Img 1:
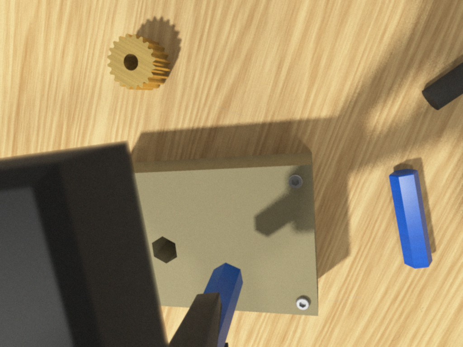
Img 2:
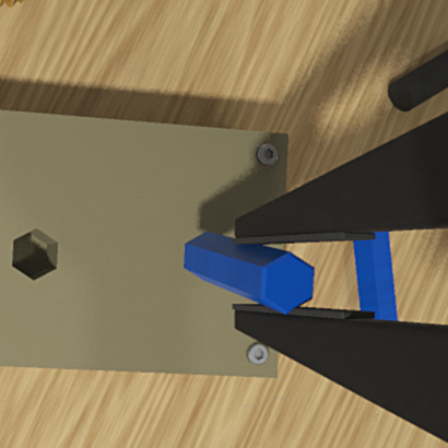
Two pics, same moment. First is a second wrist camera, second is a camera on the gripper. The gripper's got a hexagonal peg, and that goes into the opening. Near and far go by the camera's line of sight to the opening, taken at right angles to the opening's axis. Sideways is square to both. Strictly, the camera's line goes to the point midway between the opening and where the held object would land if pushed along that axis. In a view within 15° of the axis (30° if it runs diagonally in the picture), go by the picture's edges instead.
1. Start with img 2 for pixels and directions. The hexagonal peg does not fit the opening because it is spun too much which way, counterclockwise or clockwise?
counterclockwise
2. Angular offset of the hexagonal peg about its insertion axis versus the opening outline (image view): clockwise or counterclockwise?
counterclockwise
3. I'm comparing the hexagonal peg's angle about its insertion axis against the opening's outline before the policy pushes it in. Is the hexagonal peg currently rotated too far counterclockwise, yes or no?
Yes.
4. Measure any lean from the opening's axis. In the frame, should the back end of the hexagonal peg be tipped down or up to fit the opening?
up
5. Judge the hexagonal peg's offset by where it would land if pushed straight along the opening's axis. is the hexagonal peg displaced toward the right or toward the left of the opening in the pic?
toward the right
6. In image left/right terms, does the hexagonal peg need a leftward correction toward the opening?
Yes
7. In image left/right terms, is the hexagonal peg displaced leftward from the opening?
No
